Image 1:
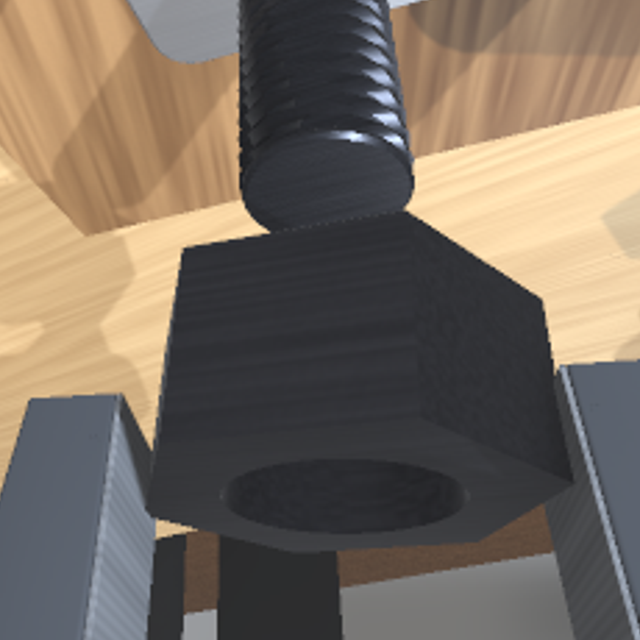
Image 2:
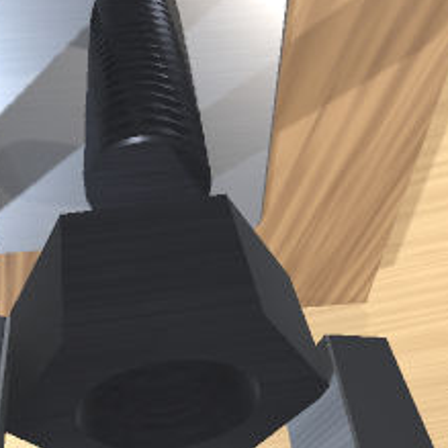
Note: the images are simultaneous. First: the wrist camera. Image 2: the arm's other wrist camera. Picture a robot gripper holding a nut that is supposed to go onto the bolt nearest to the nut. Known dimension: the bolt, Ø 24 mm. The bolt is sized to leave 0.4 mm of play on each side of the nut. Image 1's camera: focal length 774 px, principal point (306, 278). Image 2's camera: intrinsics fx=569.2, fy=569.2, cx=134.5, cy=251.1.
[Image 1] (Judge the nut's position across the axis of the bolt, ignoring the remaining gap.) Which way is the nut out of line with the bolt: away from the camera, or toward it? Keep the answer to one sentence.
It is out of line toward the camera.

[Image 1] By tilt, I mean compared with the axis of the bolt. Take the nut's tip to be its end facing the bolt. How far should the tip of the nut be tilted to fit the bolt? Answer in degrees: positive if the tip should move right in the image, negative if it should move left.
-4°
